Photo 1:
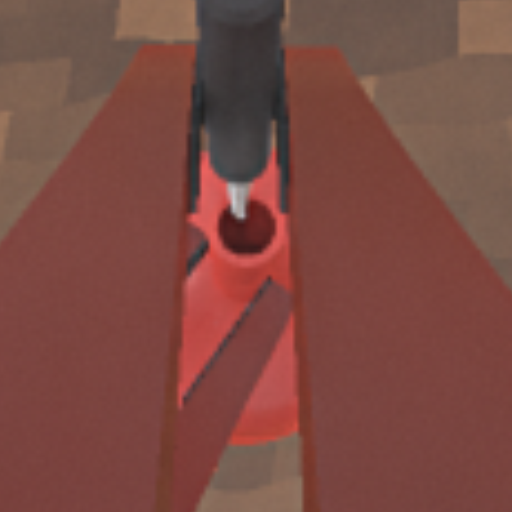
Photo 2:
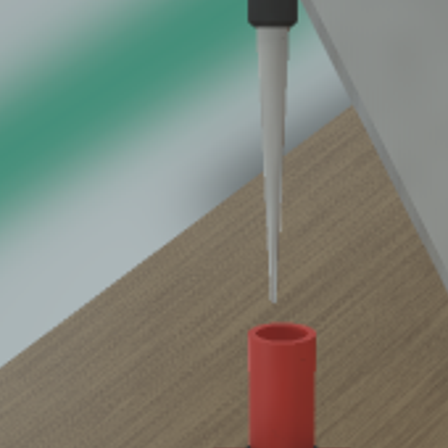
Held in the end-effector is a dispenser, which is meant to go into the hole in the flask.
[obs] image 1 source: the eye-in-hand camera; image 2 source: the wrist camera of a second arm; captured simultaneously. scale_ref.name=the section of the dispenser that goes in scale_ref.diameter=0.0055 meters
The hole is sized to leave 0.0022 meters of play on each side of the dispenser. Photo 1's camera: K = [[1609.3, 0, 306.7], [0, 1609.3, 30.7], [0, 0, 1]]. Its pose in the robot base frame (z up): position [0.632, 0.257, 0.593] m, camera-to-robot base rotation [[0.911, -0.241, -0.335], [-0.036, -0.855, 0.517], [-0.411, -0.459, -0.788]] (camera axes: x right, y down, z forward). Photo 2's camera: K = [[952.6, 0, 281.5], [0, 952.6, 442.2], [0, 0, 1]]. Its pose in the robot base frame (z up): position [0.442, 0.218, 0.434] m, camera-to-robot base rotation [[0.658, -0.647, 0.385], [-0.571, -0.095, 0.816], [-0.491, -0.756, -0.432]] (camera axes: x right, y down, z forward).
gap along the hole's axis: 6.1 mm
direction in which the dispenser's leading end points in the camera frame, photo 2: [0.00, 0.91, 0.42]
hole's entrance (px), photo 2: [281, 333]
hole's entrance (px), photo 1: [246, 227]
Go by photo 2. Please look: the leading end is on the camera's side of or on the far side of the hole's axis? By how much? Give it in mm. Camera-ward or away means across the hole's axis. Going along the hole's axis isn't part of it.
0.0 mm
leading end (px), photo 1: [238, 215]
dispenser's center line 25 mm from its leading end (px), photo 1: [239, 186]
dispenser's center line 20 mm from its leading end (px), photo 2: [273, 193]
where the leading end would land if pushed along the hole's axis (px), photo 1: [238, 222]
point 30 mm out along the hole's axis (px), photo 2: [281, 170]
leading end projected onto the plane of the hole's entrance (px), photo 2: [273, 333]
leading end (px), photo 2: [273, 301]
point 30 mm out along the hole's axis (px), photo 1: [247, 193]
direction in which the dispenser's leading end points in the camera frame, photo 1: [-0.04, 0.28, 0.96]
